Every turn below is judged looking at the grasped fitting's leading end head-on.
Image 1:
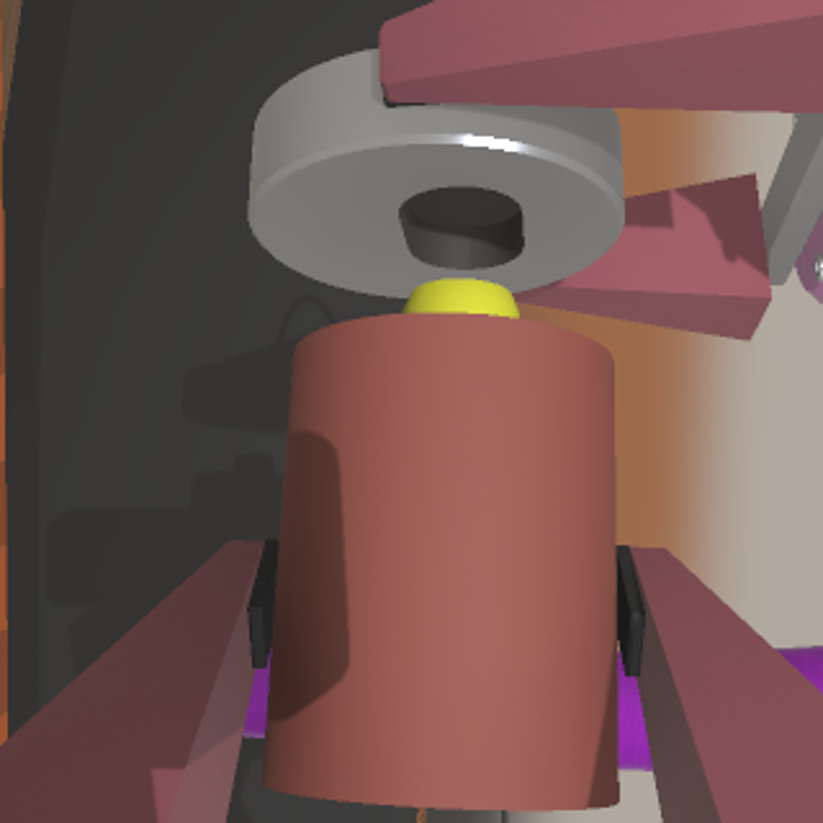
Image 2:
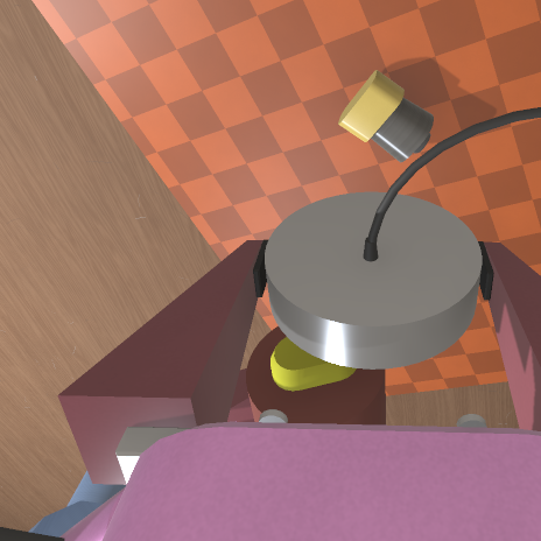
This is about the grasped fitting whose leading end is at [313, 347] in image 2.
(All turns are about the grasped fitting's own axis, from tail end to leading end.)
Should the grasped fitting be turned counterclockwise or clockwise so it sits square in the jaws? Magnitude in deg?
Clockwise, 11 degrees
